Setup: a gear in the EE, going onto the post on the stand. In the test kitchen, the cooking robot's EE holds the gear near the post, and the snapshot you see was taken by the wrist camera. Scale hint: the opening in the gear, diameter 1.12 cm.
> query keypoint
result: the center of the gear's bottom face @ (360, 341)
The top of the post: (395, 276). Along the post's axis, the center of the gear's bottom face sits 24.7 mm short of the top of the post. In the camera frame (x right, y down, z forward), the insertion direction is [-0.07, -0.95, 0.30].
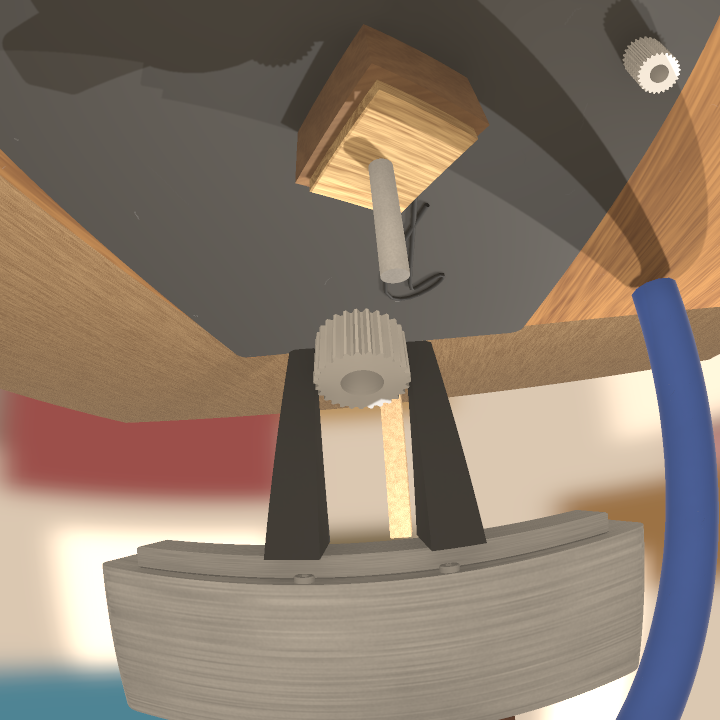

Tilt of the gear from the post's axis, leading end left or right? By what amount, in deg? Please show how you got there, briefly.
Leading end at (360, 341)
10 mm back along its center line: (361, 369)
If it were straight, that would be at (362, 375)
The difference has a component of 0.2 px right
At about 3.7 px/mm, that's 0.2 / 3.7 = 0.1 mm
Its tail end leans asin(0.1 / 10) = 1° that way, so its leading end points left
Final answer: left, 1°
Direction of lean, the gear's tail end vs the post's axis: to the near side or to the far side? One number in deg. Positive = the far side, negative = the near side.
-22
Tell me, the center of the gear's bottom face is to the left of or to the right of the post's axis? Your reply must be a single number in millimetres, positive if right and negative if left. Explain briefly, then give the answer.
Leading end at (360, 341), post at (395, 276)
Gap along the axis ≈ 24.7 mm
Pushed straight on, it lands at (355, 266)
Its miss has a component of 39.0 px left
Scale that way ≈ 3.16 px/mm
Offset = 39.0 / 3.16 = 12.3 mm
Final answer: -12.3
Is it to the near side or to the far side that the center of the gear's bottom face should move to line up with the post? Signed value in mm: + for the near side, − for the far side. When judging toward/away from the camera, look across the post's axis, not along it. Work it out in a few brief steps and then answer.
Leading end at (360, 341), post at (395, 276)
Gap along the axis ≈ 24.7 mm
Pushed straight on, it lands at (355, 266)
Its miss has a component of 13.7 px to the near side
Scale that way ≈ 1.58 px/mm
Offset = 13.7 / 1.58 = 8.7 mm
Final answer: -8.7
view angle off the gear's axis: 48°
